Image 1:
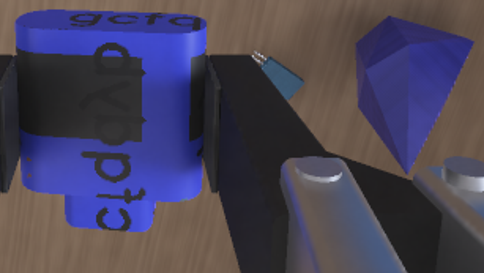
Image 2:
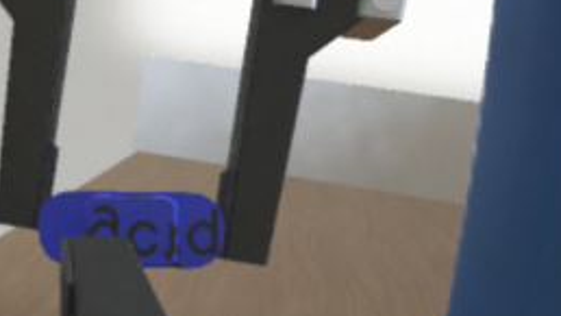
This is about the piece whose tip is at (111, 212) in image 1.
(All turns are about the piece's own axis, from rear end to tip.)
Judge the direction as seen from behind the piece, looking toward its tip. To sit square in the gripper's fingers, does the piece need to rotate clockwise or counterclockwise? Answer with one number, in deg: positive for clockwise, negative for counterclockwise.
-8
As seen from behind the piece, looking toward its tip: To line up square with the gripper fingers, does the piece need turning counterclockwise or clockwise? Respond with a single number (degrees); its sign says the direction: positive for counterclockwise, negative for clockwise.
8
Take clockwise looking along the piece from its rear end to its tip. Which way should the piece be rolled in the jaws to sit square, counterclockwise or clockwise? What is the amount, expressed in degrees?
8° counterclockwise
